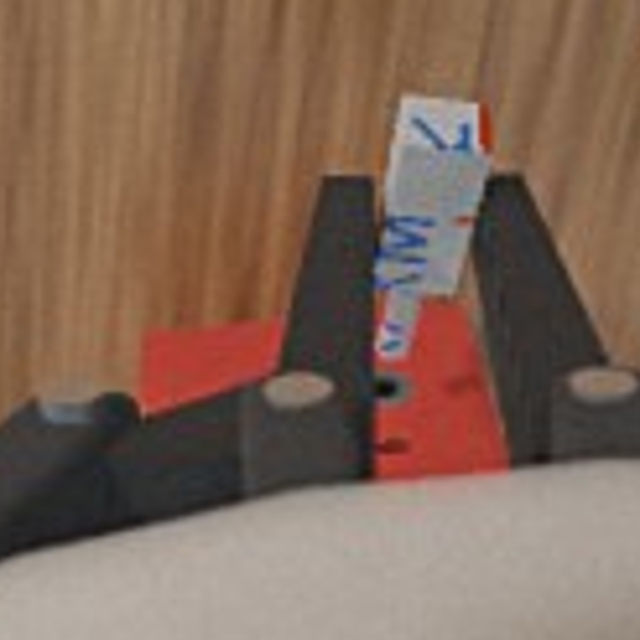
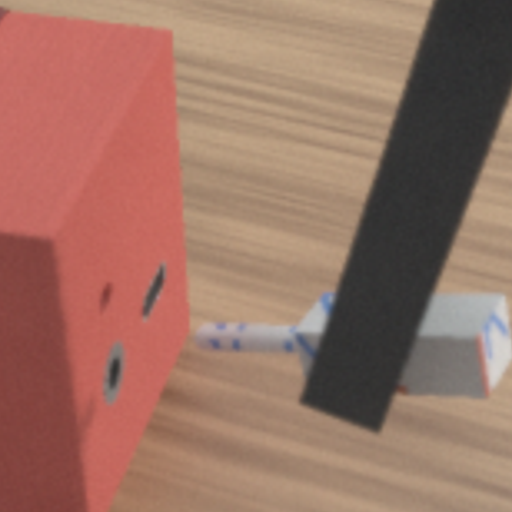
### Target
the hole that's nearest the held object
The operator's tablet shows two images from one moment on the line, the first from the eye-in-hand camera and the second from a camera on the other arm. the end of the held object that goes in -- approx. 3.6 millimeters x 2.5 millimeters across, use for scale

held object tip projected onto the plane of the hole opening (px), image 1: (393, 428)
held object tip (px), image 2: (200, 337)
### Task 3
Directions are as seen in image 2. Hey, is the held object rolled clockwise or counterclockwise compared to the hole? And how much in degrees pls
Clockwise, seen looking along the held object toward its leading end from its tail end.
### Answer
Hard to tell from this view: somewhere between 19° clockwise and 23° counterclockwise. I'd look again from closer, or from another side.
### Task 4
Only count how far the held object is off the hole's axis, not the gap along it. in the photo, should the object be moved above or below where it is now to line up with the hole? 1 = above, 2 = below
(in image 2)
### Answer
1
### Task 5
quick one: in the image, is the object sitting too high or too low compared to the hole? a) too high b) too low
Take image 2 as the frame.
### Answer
b
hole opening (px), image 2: (106, 299)
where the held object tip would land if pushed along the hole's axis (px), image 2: (107, 322)
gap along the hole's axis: 11 mm
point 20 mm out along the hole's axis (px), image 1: (391, 302)
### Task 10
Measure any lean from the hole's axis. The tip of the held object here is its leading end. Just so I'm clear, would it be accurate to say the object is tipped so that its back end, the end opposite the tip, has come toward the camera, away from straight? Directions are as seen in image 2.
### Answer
Yes
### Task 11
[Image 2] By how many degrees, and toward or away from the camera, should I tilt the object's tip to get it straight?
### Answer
16 degrees, toward the camera.
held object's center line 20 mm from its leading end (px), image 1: (421, 229)
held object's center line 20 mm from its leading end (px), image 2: (364, 342)
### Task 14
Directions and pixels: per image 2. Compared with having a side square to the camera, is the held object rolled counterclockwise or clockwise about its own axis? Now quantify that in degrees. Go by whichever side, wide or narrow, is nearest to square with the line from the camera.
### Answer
Can't tell exactly from this view: probably between 17° counterclockwise and 65° counterclockwise. A closer look or another angle would help.
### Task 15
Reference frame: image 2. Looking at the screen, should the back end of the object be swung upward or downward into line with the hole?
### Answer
downward
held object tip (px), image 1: (391, 352)
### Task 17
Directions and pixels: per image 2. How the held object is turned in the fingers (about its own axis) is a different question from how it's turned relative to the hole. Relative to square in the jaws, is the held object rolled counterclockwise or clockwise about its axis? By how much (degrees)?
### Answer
Unclear from this view: somewhere between 21° clockwise and 21° counterclockwise. A closer look or another angle would help.
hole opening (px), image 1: (395, 445)
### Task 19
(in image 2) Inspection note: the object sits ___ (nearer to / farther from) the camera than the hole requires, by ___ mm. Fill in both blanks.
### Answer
Farther from, 2 mm
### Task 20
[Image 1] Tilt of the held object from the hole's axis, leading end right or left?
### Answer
left
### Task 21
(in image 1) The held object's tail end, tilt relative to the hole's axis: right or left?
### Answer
right
